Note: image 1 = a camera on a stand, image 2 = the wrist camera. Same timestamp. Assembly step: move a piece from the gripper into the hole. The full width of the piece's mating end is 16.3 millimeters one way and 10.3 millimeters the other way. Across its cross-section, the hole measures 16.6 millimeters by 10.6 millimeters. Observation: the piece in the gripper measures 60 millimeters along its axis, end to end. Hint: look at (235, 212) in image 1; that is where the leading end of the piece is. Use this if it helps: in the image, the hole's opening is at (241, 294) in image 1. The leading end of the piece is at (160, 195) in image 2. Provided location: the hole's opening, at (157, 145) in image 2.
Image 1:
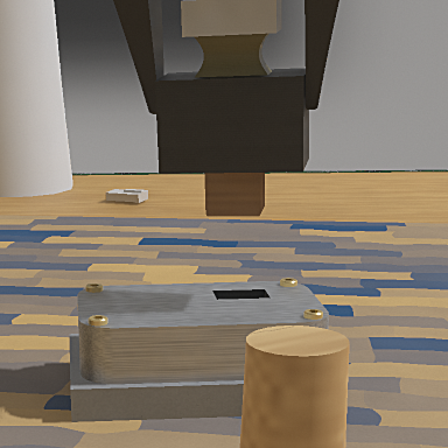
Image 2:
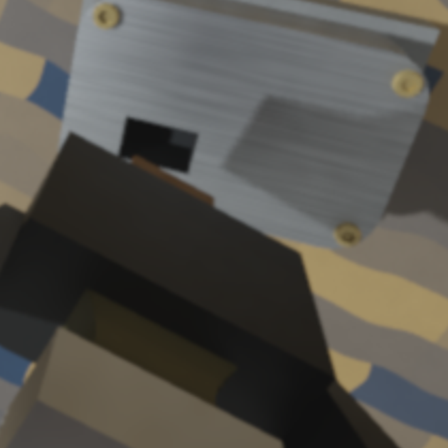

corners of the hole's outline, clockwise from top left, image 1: (212, 290), (264, 289), (270, 298), (216, 299)
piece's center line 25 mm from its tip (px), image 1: (234, 127)
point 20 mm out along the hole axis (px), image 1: (242, 230)
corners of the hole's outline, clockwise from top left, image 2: (126, 115), (199, 133), (188, 174), (117, 156)
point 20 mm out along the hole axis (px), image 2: (146, 189)
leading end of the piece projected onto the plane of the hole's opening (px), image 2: (172, 137)
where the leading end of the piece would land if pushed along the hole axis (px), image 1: (233, 296)
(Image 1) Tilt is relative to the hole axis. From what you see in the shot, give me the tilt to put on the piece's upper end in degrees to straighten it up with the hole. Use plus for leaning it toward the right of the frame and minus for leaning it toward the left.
2.3°
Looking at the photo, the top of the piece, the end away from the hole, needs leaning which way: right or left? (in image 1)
right
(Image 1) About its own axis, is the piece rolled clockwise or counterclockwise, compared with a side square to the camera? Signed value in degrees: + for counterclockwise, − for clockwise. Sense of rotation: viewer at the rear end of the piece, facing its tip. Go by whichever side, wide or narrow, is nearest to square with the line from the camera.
-8.4
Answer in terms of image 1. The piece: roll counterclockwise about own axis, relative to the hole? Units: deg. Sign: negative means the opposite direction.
-16.7
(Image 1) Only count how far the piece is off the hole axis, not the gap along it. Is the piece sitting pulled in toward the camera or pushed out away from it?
Pulled in toward the camera, 3.2 mm.
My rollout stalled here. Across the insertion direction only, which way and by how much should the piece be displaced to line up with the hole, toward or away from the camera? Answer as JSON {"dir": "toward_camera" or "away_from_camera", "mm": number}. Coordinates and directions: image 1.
{"dir": "away_from_camera", "mm": 3.2}
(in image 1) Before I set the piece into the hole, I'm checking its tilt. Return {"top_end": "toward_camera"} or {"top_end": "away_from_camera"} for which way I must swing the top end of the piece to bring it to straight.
{"top_end": "away_from_camera"}
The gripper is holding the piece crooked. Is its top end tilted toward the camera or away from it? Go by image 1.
toward
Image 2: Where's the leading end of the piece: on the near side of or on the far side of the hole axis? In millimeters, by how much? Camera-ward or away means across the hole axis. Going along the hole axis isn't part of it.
2.8 mm to the near side
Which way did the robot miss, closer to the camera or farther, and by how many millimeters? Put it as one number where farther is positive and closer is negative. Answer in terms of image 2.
-2.8 mm
